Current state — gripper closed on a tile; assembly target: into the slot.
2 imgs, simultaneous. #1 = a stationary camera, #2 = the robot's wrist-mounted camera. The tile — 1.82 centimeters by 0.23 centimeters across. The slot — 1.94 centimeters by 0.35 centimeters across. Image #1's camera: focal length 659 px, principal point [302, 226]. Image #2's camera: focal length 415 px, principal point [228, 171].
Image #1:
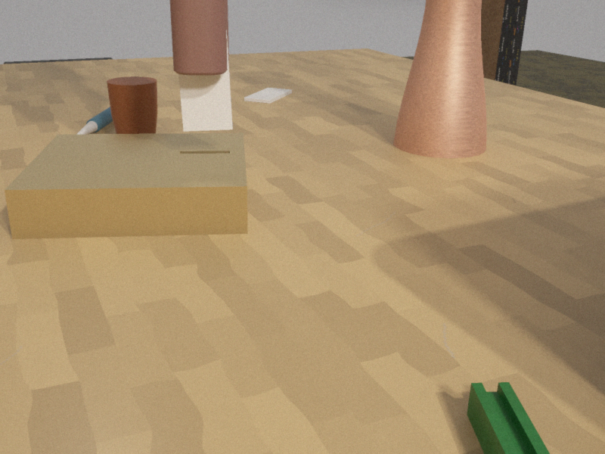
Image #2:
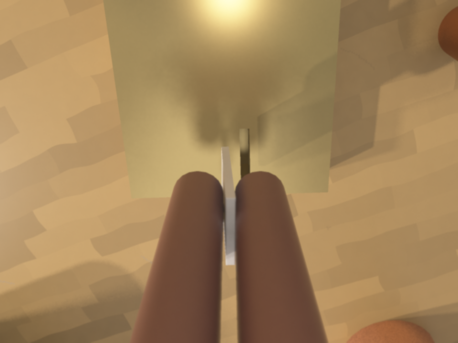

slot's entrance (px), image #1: [204, 152]
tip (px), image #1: [208, 130]
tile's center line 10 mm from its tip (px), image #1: [206, 103]
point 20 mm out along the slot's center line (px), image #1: [202, 101]
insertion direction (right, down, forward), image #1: [-0.02, 0.92, 0.38]
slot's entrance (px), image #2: [245, 155]
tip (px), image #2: [225, 172]
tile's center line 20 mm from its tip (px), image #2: [227, 198]
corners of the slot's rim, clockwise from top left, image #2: [239, 128], [249, 128], [250, 180], [240, 180]
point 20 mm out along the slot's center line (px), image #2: [247, 178]
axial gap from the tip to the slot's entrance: 10.5 mm
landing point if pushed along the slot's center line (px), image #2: [225, 160]
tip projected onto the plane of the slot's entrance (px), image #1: [209, 157]
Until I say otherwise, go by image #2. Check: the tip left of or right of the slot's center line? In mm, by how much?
7.0 mm left
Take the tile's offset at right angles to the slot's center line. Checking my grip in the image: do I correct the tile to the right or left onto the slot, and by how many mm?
Right, 7.0 mm
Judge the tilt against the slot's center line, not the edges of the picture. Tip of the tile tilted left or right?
Left
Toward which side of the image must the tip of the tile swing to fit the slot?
Right
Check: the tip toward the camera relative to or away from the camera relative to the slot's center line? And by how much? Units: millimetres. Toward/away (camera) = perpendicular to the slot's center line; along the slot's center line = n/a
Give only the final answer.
1.9 mm away
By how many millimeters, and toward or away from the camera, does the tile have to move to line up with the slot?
1.9 mm toward the camera.
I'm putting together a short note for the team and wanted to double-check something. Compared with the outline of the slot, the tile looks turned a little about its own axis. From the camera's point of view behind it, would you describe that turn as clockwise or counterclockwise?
Clockwise
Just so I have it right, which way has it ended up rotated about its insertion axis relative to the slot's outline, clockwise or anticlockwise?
Clockwise
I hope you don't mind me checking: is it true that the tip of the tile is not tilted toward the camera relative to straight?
Yes
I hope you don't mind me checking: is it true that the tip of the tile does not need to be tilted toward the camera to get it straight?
No
